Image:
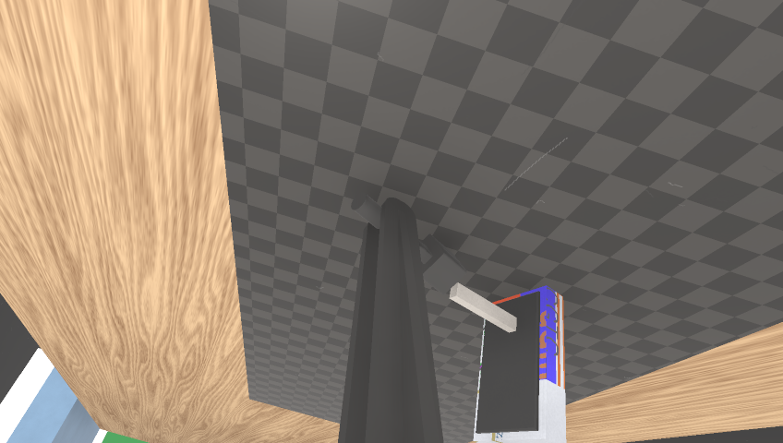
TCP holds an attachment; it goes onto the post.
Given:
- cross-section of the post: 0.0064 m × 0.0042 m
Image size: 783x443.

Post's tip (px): [453, 290]
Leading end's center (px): [448, 273]
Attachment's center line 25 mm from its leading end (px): [410, 243]
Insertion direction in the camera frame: [0.78, 0.49, 0.40]
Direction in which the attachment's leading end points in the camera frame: [0.67, 0.55, 0.51]
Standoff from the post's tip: 3.9 mm
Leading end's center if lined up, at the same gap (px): [446, 286]
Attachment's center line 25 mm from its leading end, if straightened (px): [403, 246]
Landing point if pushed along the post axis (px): [454, 277]
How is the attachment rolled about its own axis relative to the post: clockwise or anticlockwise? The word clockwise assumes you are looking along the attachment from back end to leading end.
Anticlockwise
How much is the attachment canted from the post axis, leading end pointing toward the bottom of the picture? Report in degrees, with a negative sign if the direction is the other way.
6
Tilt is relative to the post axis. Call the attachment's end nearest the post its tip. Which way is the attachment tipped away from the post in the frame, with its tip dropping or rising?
dropping
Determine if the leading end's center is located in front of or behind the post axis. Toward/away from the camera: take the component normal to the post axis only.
Behind
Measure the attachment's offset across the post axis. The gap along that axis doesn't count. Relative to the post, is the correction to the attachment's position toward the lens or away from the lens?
Toward the lens
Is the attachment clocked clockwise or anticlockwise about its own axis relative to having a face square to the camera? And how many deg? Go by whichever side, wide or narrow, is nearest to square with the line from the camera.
11 degrees clockwise
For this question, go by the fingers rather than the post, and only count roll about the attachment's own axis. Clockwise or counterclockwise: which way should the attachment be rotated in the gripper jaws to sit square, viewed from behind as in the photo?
Clockwise
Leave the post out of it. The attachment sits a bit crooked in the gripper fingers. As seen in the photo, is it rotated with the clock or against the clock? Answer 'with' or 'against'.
against
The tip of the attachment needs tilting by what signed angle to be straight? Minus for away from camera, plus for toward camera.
+7°
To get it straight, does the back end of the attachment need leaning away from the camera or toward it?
Away from the camera
